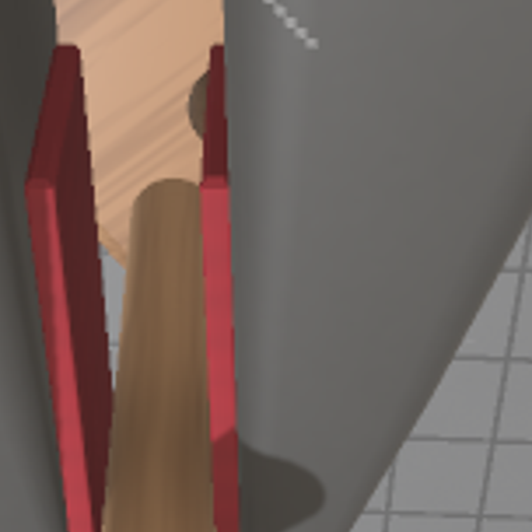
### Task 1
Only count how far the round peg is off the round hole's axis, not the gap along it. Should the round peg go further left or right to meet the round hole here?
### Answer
right

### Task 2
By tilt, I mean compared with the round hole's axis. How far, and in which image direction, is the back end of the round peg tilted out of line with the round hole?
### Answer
2° to the right

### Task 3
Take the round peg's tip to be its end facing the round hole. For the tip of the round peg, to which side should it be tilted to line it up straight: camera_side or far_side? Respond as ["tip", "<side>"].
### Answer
["tip", "camera_side"]

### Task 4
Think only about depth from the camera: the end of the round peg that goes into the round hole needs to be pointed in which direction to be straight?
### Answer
Toward the camera
